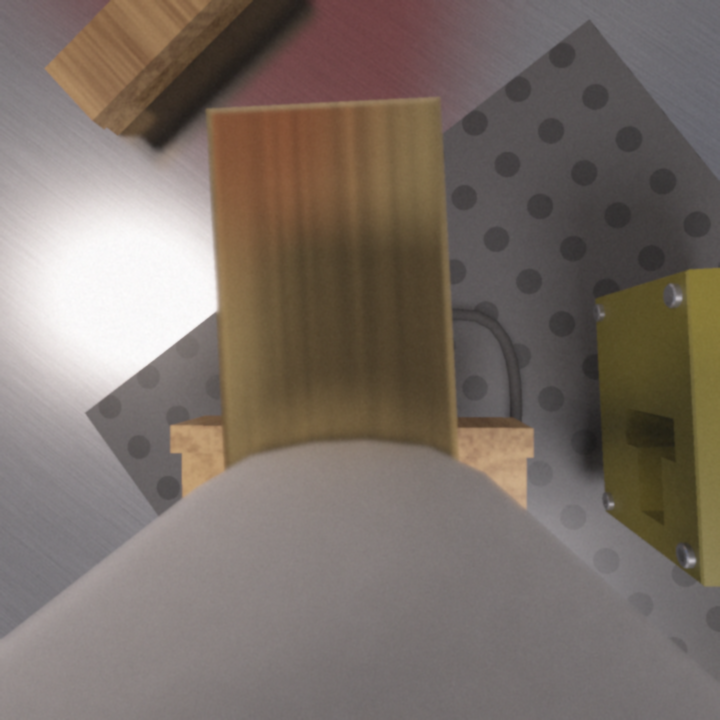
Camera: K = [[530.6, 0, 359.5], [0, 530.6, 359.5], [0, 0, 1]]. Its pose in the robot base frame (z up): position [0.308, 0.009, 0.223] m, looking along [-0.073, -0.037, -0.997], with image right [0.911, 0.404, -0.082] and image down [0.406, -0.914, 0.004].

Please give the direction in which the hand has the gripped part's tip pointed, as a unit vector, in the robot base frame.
[0.91, 0.41, 0.00]
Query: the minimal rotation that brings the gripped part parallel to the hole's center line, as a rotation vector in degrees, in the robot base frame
[0, 0, 3]
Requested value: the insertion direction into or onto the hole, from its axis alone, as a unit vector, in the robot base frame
[0.89, 0.45, 0.00]
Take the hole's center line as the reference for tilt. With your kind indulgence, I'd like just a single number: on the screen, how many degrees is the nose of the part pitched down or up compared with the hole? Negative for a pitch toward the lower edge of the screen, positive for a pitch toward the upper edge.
-3°
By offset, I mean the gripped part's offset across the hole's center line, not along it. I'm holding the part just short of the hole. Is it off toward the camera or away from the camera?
It's off away from the camera.
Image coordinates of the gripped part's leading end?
(522, 467)
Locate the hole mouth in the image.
(649, 465)
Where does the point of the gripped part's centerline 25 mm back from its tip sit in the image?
(436, 466)
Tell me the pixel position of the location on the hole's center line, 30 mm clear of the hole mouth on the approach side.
(542, 468)
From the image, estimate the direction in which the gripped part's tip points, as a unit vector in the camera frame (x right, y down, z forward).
[1.00, 0.00, -0.08]
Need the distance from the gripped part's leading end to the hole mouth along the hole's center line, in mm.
35.2
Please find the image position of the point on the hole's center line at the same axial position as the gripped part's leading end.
(523, 469)
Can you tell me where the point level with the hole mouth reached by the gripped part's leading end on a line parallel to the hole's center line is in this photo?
(646, 463)
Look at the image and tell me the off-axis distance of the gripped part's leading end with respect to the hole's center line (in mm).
1.8
